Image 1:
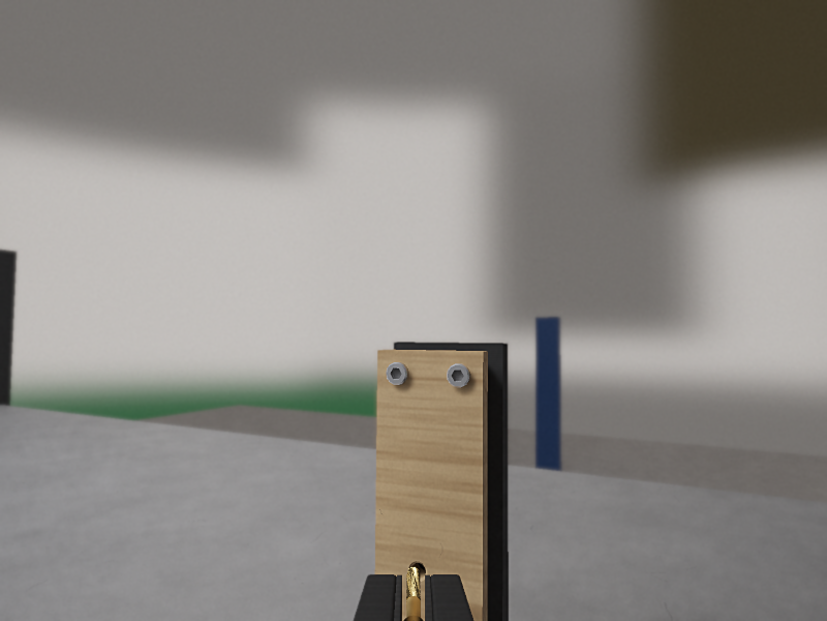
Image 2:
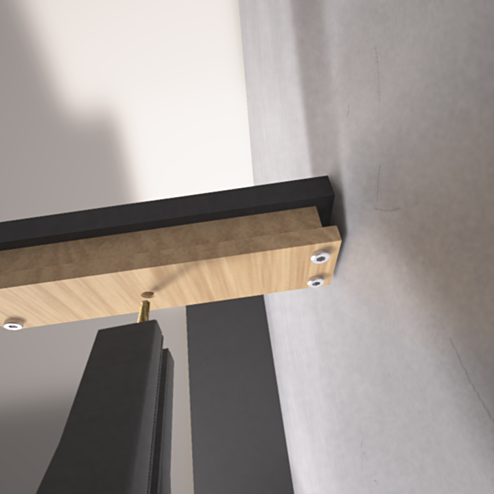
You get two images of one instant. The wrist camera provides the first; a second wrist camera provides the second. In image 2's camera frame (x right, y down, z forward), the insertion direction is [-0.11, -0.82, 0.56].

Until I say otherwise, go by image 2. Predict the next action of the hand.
Tilt the grasped screw's tail end 4° to the right and 19° away from the viewer, pivoting on its tip. Move the grasped screw 0.6 mm to the right. Then push it straight in.
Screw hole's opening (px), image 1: (417, 571)
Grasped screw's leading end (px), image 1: (413, 573)
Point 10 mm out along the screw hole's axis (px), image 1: (402, 590)
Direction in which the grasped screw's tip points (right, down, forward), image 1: [0.00, 0.00, 1.00]
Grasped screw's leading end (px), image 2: (146, 303)
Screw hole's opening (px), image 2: (148, 294)
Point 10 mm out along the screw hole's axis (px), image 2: (146, 325)
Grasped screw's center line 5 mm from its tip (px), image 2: (144, 315)
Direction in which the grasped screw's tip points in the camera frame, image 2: [-0.13, -0.58, 0.81]
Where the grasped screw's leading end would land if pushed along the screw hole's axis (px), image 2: (146, 295)
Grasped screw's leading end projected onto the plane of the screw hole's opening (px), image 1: (417, 568)
